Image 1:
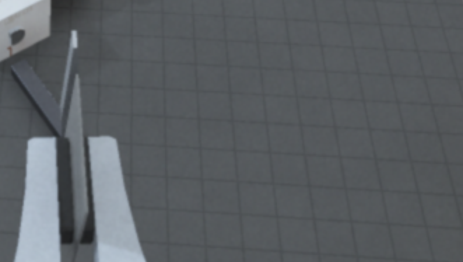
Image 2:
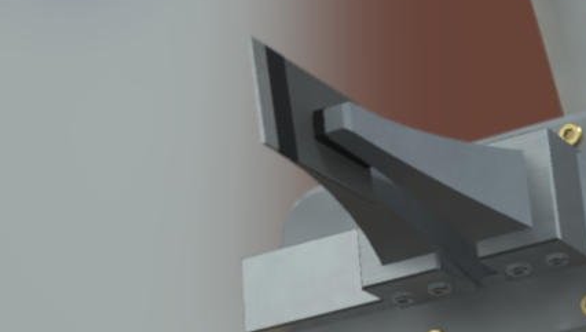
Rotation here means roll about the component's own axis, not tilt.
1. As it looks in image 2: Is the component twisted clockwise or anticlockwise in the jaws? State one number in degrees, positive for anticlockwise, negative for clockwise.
4.7
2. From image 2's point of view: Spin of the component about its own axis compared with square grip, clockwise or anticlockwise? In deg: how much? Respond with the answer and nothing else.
anticlockwise, 4.7°
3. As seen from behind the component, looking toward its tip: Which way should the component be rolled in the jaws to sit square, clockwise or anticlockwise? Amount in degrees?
anticlockwise, 4.7°
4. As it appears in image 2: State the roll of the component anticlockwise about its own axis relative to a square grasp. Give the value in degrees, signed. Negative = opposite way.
4.7
